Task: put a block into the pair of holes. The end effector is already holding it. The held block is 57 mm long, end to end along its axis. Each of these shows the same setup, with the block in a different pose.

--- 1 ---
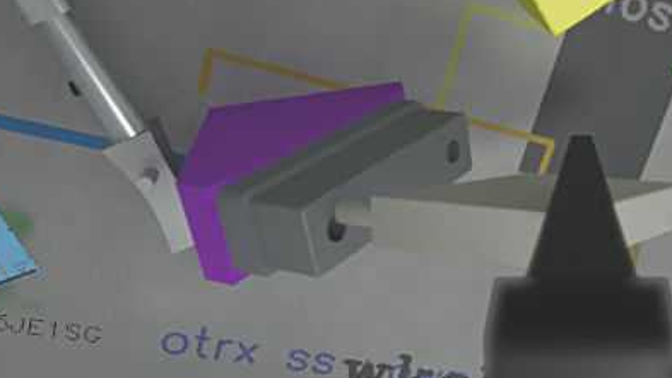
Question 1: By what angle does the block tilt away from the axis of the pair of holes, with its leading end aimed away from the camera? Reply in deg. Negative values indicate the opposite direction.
4
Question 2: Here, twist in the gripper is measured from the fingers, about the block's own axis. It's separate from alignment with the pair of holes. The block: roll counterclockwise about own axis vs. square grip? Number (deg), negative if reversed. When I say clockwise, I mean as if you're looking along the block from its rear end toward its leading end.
-15
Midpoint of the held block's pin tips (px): (411, 200)
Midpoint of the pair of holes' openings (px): (400, 186)
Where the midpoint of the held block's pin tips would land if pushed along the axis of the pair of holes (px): (404, 199)

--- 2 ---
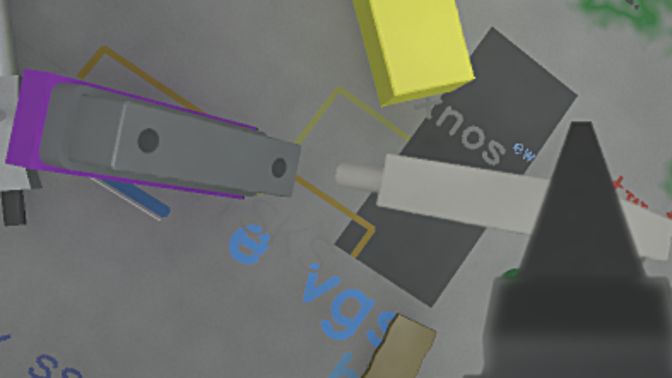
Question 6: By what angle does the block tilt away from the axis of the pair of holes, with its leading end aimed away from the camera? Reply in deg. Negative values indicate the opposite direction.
0
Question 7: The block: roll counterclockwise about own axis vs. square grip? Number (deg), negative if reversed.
-29
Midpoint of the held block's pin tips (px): (401, 188)
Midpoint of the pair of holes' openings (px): (220, 155)
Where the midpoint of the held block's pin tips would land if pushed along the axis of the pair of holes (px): (196, 152)

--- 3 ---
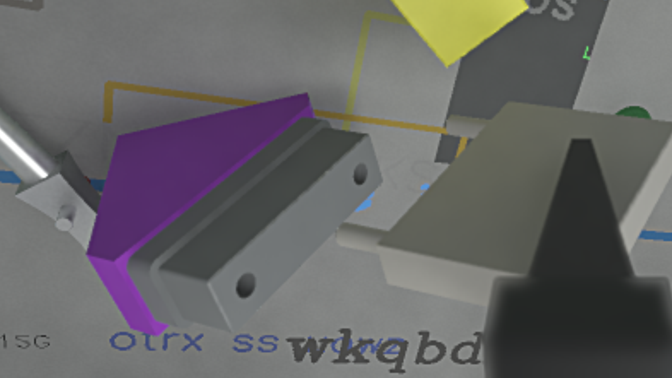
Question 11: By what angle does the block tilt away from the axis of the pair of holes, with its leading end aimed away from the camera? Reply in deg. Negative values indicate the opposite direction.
0
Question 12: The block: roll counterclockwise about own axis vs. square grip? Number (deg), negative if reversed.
13
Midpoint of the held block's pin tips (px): (400, 174)
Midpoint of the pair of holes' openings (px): (308, 225)
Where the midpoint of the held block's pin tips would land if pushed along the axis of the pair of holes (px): (304, 157)

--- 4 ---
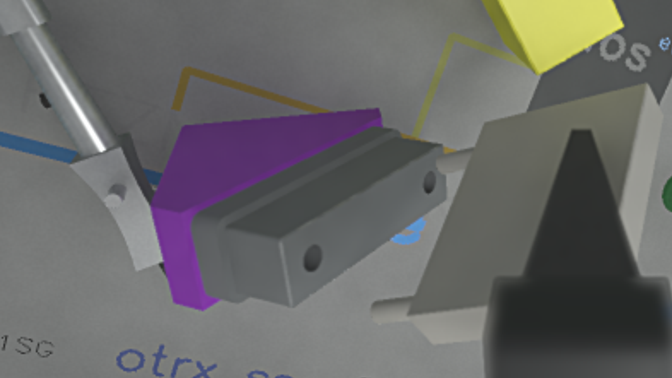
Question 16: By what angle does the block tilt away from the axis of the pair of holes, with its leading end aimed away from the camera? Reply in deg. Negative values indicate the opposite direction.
8
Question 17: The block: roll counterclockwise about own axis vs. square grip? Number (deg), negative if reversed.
25
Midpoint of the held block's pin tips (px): (410, 232)
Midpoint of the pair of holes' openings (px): (377, 216)
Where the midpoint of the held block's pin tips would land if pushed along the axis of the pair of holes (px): (378, 226)

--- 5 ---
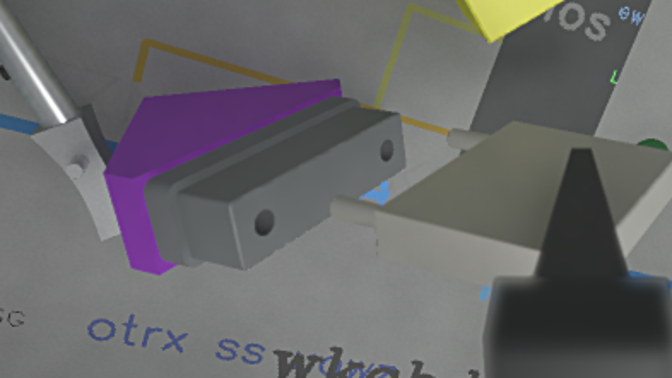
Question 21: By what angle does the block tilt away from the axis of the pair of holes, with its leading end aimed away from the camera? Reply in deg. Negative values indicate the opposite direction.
-2
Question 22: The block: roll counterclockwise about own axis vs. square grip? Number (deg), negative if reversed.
0
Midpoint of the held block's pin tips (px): (399, 168)
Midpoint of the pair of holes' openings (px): (331, 183)
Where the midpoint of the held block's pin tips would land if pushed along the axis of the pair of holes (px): (326, 155)

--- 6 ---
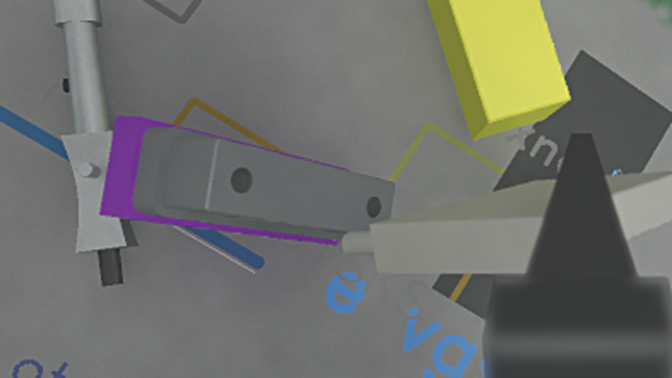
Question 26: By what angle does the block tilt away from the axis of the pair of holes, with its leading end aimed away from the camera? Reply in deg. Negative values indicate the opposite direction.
7
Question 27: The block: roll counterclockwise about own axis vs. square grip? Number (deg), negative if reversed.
-11
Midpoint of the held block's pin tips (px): (421, 223)
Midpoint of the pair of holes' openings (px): (314, 195)
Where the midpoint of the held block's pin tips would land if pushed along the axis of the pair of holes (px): (325, 213)

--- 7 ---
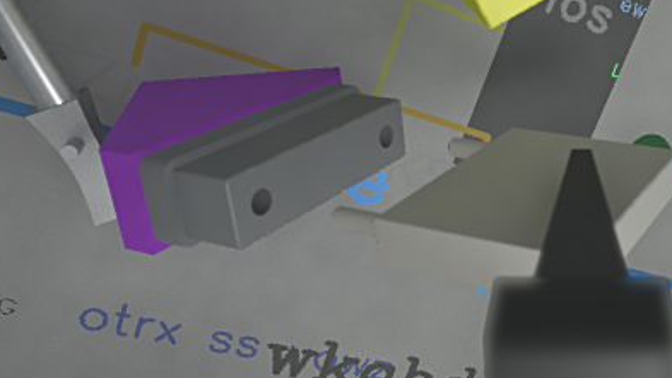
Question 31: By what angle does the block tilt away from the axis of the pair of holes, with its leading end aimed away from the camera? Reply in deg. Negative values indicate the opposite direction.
0
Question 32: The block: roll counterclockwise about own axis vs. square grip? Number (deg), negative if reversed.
0
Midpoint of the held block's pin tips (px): (400, 178)
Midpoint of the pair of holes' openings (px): (330, 166)
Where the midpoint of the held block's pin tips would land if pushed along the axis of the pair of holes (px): (330, 166)

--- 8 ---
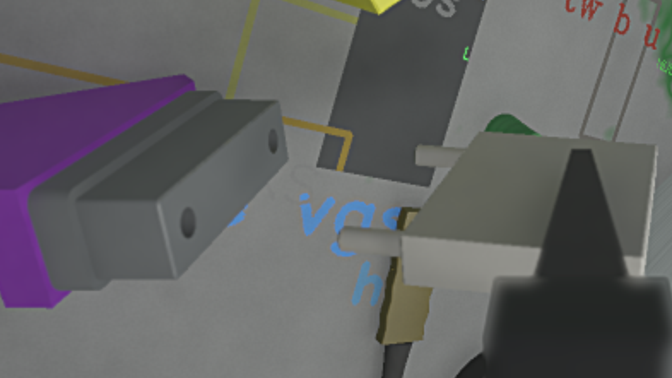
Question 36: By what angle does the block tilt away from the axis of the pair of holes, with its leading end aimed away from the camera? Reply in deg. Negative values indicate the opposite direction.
6
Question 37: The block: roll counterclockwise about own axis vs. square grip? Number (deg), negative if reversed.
0
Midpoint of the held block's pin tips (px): (383, 191)
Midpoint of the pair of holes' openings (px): (235, 177)
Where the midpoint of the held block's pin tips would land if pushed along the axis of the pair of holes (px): (238, 191)
